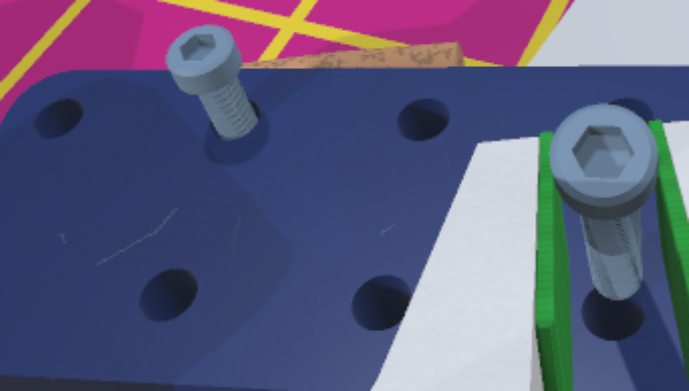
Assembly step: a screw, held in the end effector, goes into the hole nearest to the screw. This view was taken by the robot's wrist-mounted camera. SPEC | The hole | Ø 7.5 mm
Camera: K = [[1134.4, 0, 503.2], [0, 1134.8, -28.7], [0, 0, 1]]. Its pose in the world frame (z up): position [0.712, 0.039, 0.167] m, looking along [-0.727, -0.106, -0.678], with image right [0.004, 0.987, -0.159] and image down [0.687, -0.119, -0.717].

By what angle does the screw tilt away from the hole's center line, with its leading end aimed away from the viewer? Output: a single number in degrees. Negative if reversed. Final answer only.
+17
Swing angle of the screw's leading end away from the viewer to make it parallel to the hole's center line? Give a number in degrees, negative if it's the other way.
-17
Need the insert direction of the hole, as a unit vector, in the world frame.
[0.00, 0.00, -1.00]
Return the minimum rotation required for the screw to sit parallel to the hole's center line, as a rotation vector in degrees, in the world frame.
[2, -17, 0]
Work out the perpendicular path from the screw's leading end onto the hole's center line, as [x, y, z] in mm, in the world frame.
[3.1, -0.9, 0.0]
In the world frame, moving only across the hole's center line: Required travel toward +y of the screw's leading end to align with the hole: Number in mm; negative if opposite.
-0.9
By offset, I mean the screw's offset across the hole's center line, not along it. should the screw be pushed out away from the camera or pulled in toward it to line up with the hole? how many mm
pulled in toward the camera, 3.0 mm
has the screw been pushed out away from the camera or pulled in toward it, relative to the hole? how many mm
pushed out away from the camera, 3.0 mm
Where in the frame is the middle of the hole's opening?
(613, 310)
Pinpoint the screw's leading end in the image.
(617, 275)
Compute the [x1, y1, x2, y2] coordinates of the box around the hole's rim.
[581, 282, 645, 340]
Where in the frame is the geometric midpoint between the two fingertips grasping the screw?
(607, 191)
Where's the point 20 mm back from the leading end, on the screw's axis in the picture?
(611, 223)
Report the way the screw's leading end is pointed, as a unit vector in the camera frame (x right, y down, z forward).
[0.12, 0.49, 0.86]
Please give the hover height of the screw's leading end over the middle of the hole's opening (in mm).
2.4
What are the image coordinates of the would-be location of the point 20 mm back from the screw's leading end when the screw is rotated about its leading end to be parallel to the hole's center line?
(600, 172)
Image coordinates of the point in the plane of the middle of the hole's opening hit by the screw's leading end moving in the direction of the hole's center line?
(619, 286)
